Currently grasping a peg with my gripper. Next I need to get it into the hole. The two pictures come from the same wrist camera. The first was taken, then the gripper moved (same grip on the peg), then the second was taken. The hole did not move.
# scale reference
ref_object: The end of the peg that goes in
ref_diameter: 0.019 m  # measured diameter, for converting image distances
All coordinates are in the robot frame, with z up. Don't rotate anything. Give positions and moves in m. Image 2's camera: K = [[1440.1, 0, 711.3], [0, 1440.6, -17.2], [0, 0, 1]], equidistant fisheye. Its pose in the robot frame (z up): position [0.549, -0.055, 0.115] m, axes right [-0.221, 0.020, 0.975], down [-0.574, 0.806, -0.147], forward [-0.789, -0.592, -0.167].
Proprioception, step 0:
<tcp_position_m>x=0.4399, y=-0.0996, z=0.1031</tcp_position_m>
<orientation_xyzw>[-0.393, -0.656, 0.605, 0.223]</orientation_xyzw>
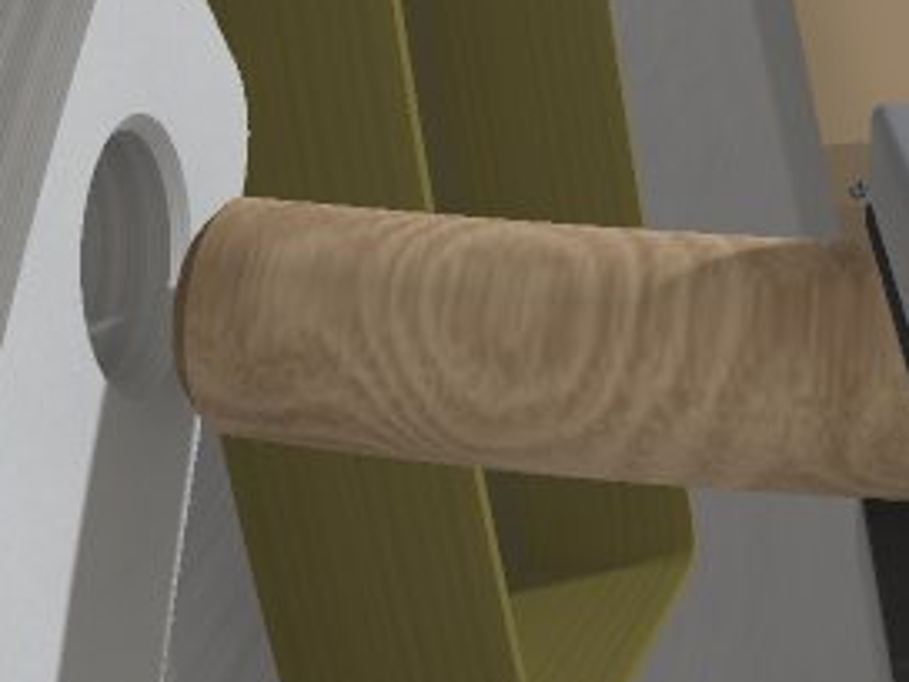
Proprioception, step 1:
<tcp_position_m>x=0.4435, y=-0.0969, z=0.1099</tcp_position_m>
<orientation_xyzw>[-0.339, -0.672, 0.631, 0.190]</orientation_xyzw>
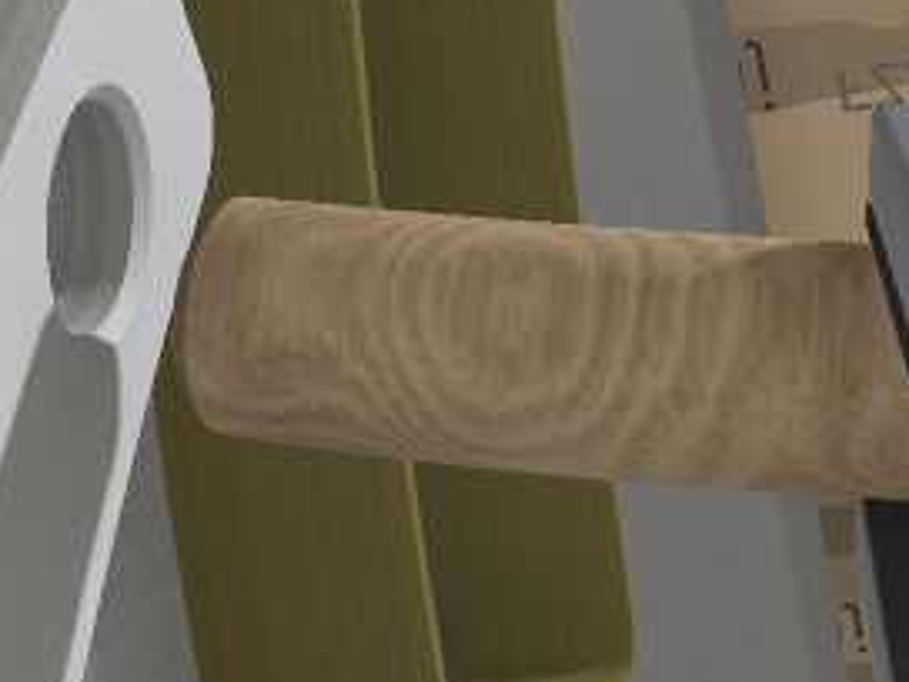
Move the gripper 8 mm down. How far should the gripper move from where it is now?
x=0.0000, y=0.0000, z=-0.0080
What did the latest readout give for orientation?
[-0.339, -0.672, 0.631, 0.190]
